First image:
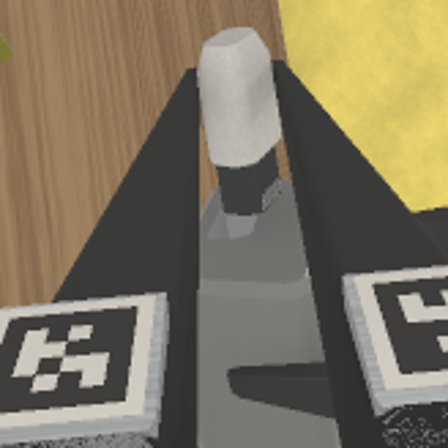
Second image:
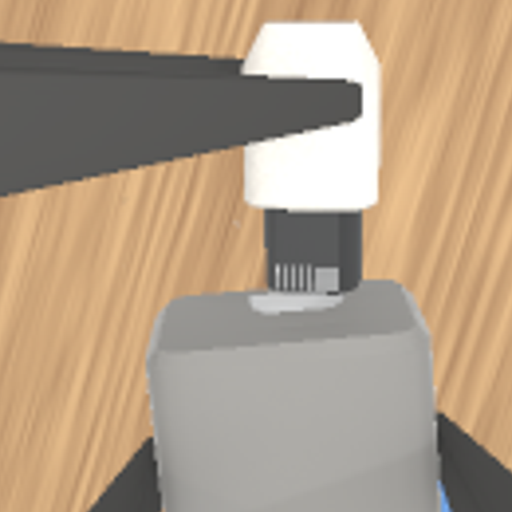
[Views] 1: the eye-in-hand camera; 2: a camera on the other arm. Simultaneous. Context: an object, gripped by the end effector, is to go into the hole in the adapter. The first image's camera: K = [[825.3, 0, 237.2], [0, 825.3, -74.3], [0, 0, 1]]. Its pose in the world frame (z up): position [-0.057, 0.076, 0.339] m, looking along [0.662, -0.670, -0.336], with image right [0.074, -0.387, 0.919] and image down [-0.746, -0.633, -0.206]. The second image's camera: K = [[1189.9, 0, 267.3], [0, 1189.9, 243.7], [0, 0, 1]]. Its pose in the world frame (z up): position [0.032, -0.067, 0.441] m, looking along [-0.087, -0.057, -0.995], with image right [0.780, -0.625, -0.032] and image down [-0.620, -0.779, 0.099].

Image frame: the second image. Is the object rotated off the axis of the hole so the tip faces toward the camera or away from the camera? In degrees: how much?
Toward, 2 degrees
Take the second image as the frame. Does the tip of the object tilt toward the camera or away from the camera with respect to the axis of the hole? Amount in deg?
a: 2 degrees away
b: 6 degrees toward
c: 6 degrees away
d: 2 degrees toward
d
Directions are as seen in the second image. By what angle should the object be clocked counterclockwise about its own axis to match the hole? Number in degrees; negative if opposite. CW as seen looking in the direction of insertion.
+12
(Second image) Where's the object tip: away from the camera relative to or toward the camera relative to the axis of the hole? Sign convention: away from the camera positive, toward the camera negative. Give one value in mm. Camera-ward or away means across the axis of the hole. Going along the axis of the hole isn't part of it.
-4
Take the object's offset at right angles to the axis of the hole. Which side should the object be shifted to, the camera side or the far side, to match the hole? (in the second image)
The far side, 4 mm.
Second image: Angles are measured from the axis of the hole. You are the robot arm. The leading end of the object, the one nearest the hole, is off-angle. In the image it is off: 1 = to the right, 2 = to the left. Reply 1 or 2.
2
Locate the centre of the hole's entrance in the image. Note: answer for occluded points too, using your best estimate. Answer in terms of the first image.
(235, 219)
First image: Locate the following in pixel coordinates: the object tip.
(255, 200)
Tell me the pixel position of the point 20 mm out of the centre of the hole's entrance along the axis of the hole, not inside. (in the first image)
(223, 137)
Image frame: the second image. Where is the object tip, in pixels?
(311, 286)
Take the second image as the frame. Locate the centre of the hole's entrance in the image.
(297, 300)
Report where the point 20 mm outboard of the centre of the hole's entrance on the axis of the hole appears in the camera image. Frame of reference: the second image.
(286, 170)
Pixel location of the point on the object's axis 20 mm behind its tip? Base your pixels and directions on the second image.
(311, 150)
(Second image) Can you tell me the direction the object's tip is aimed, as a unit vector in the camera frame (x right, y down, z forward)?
[0.01, 0.98, 0.21]
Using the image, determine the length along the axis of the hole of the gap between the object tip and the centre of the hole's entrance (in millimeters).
3 mm
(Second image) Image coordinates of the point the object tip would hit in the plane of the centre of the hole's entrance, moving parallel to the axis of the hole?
(313, 308)
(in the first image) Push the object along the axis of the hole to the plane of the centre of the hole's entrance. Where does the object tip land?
(257, 214)
